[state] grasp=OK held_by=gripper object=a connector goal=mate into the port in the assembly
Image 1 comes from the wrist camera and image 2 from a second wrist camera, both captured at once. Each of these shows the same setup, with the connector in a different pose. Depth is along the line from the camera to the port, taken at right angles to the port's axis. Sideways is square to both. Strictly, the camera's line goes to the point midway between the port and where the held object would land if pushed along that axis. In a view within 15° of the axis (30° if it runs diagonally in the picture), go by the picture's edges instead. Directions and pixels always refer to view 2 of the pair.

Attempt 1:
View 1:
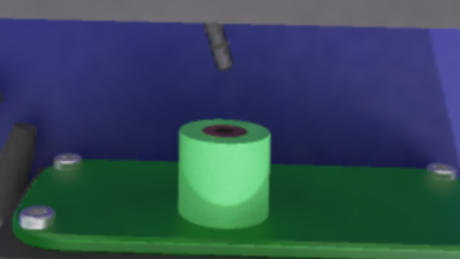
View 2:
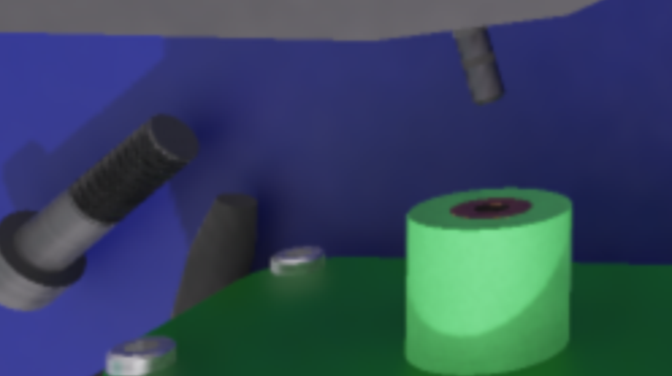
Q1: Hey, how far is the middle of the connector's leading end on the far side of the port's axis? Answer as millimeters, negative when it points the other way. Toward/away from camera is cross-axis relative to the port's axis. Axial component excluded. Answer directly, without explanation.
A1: -1
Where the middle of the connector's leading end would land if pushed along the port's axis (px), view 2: [488, 210]

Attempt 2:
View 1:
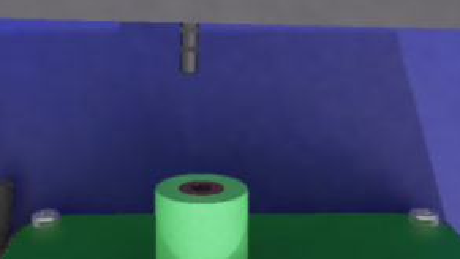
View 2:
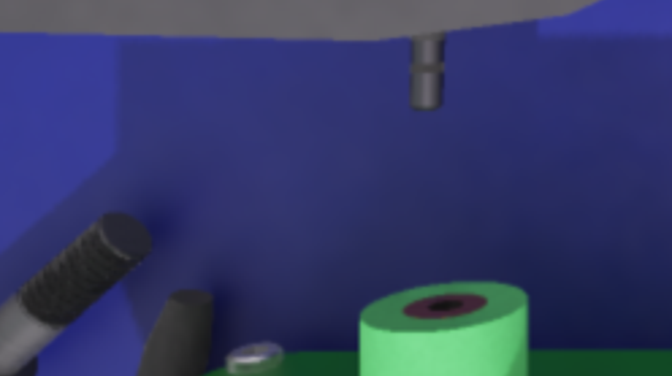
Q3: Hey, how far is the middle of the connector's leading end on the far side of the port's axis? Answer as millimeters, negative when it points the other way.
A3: 1
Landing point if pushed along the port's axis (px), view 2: [425, 306]

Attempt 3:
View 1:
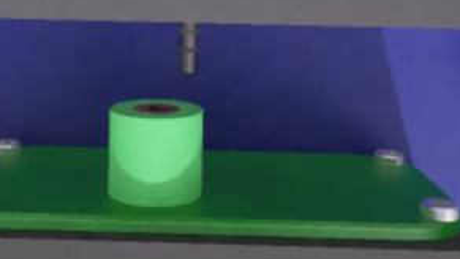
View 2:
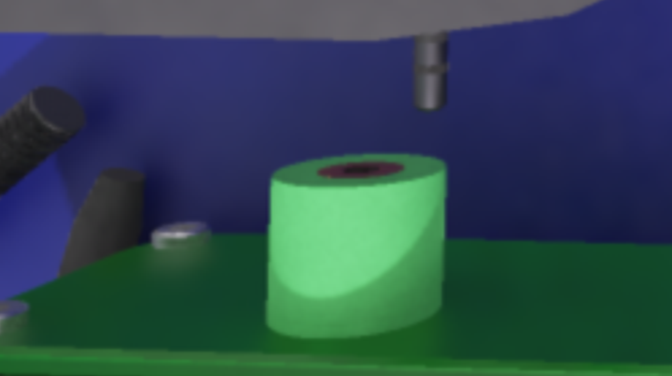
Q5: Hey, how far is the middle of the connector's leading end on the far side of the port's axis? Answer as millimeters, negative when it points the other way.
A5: 1
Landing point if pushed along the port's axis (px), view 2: [428, 163]

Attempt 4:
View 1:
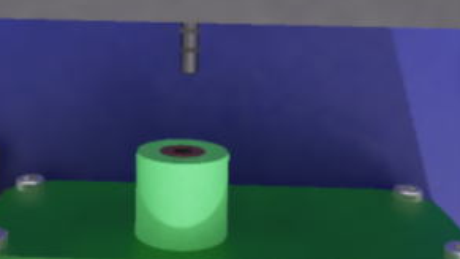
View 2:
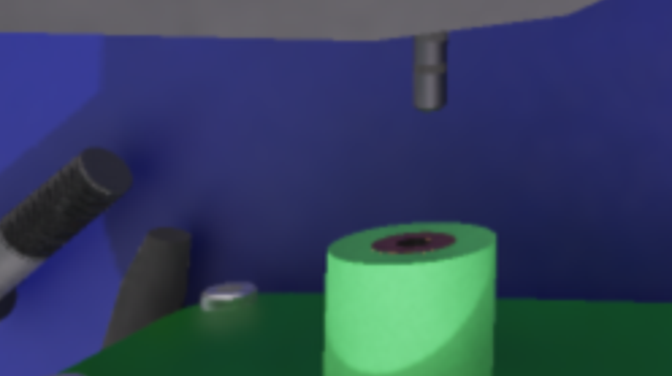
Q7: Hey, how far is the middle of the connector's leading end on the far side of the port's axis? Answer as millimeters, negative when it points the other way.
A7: 1
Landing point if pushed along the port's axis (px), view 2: [425, 240]

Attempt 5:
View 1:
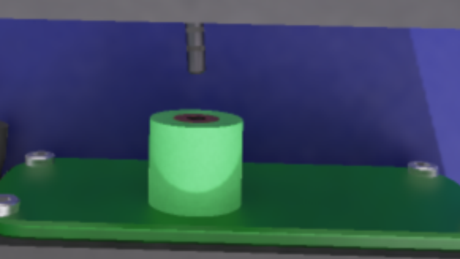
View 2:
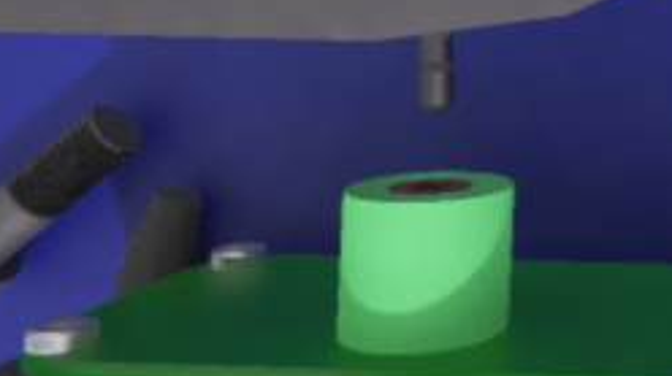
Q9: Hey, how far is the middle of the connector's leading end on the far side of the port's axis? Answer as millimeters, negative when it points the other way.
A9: 1
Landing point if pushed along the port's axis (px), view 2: [433, 184]

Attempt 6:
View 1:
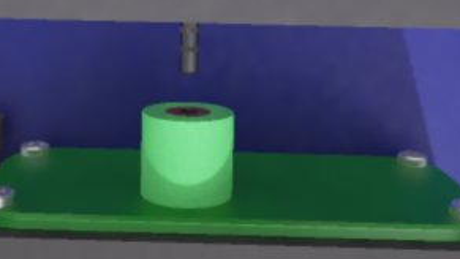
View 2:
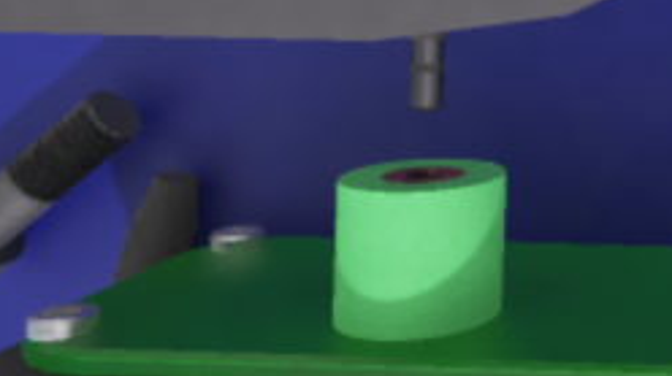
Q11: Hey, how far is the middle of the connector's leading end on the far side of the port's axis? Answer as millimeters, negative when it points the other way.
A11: 0
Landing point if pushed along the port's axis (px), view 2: [423, 174]
